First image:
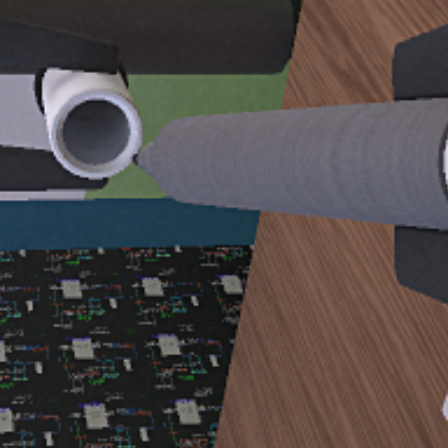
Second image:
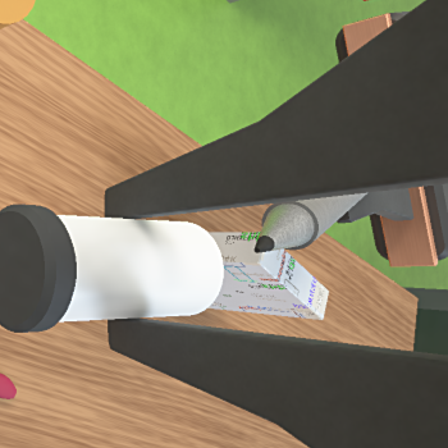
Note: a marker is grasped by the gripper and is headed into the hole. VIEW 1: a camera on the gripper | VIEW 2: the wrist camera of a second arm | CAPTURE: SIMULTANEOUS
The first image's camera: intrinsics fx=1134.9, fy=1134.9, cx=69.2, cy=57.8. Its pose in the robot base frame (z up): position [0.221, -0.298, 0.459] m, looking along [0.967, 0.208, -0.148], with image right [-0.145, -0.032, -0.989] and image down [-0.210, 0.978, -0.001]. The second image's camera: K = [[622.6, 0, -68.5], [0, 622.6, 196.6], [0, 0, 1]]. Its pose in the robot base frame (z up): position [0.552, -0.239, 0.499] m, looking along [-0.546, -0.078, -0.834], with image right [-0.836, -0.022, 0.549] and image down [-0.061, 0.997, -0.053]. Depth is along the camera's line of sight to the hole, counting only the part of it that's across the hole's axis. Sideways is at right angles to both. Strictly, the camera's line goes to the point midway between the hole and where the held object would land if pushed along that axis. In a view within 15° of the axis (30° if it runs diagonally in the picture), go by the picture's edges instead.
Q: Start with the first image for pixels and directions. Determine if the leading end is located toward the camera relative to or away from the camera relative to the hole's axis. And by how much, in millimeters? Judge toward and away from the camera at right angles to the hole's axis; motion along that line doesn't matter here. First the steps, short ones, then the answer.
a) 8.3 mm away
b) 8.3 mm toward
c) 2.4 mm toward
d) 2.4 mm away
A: The first image: leading end at (135, 158), hole at (96, 133)
The second image: leading end at (256, 250), hole at (183, 268)
Let g be the gap along the axis, d the offset away from the first image's camera, and s the offset to the right in the first image
s ≈ 5.1 mm
In the first image it looks 6.3 mm out along the axis: 0.29 g + 0.96 d - 0.04 s = 6.3
In the second image it looks 16.2 mm out along the axis: 0.63 g - 0.32 d - 0.71 s = 16.2
Solving: g = 30.3 mm, d = -2.4 mm
So: c

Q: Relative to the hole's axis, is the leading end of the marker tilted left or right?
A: Left

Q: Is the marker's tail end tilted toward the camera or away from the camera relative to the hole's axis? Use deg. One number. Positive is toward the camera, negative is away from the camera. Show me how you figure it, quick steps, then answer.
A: Leading end at (135, 158)
50 mm back along its center line: (270, 160)
If it were straight, that would be at (182, 270)
The difference has a component of 61.9 px toward the camera
At about 7.05 px/mm, that's 61.9 / 7.05 = 8.8 mm
Its tail end leans asin(8.8 / 50) = 10° that way, so its leading end points away from the camera
So: 10
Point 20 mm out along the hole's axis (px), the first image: (106, 163)
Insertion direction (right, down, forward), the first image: [-0.07, -0.21, 0.98]
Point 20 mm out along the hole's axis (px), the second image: (245, 268)
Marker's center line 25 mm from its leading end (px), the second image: (290, 224)
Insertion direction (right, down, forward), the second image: [-0.88, -0.06, -0.48]
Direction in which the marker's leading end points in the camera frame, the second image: [-0.71, 0.22, -0.67]
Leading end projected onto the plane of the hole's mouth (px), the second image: (168, 248)
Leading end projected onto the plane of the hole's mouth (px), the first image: (116, 114)

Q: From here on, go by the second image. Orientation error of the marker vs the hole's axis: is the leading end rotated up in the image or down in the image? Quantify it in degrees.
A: Down, 17°

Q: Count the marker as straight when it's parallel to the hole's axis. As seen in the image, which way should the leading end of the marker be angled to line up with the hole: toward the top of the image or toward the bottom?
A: top
